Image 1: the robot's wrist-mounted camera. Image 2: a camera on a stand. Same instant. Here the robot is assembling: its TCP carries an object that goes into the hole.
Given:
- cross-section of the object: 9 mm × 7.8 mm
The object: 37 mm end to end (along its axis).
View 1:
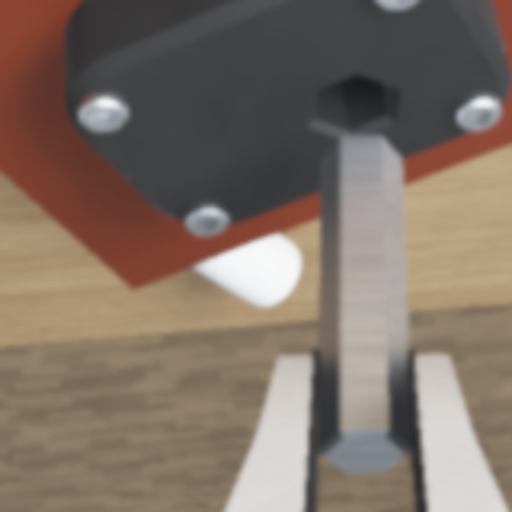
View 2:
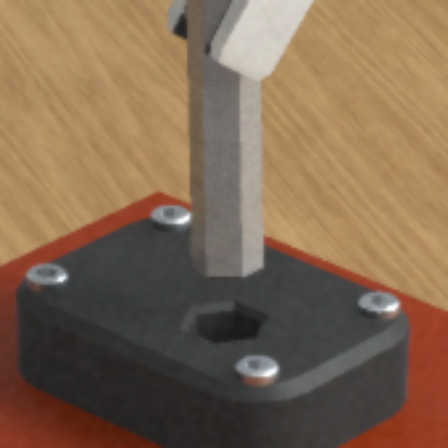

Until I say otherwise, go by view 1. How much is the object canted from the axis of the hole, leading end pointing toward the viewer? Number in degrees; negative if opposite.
-2
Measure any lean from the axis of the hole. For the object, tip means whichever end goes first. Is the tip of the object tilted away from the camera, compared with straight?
Yes
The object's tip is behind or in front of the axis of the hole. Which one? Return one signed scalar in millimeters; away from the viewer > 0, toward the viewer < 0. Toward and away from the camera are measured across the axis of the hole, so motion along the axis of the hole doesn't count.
0
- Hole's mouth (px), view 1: (354, 108)
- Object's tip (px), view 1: (361, 155)
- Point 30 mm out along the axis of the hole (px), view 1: (393, 331)
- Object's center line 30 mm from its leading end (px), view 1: (364, 391)
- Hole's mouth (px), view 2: (225, 321)
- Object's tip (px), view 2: (227, 269)
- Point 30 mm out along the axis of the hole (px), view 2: (228, 104)
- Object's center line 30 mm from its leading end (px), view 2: (223, 38)
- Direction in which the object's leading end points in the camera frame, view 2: [-0.01, 0.90, 0.43]
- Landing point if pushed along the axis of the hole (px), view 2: (227, 320)
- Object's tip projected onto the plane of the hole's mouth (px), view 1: (352, 106)
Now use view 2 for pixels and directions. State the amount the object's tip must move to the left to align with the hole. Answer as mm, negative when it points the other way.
0
